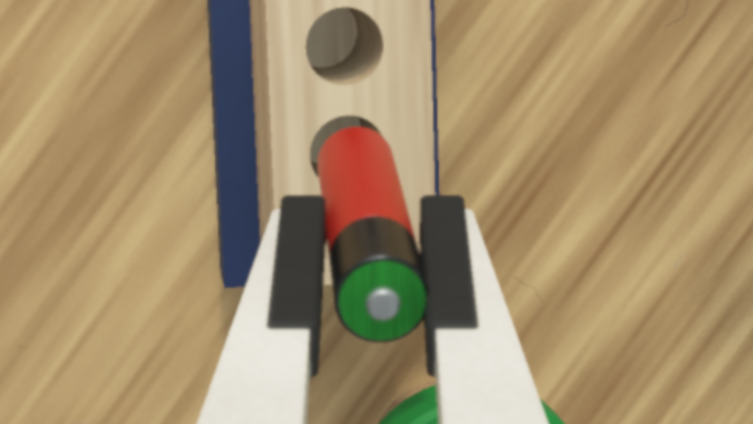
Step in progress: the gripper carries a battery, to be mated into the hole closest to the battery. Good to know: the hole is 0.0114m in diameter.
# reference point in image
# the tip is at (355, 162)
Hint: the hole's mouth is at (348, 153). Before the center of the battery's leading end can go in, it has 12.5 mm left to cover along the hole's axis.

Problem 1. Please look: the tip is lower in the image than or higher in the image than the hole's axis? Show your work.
Tip at (355, 162), hole at (348, 153)
Gap along the axis ≈ 12.5 mm
Pushed straight in, it lands at (341, 147)
Its miss has a component of 6.7 px toward the top of the picture
Scale that way ≈ 6.78 px/mm
Offset = 6.7 / 6.78 = 1.0 mm
Answer: higher
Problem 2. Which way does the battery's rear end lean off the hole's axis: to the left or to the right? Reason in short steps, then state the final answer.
Tip at (355, 162)
30 mm back along its center line: (372, 249)
If it were straight, that would be at (396, 206)
The difference has a component of 23.1 px to the left
At about 8.37 px/mm, that's 23.1 / 8.37 = 2.8 mm
Its rear end leans asin(2.8 / 30) = 5° that way, so its tip points to the right
Answer: left
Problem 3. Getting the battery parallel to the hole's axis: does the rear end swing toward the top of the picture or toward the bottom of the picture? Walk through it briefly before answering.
Tip at (355, 162)
30 mm back along its center line: (372, 249)
If it were straight, that would be at (396, 206)
The difference has a component of 43.4 px toward the bottom of the picture
At about 8.32 px/mm, that's 43.4 / 8.32 = 5.2 mm
Its rear end leans asin(5.2 / 30) = 10° that way, so its tip points toward the top of the picture
Answer: up
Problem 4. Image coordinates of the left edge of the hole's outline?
(309, 154)
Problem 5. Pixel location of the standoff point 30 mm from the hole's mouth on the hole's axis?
(385, 193)
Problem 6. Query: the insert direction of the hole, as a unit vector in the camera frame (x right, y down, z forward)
[-0.17, -0.14, 0.97]
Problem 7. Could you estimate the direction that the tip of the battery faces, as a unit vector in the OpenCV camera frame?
[-0.08, -0.31, 0.95]
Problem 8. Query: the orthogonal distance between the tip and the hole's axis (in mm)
1.4 mm
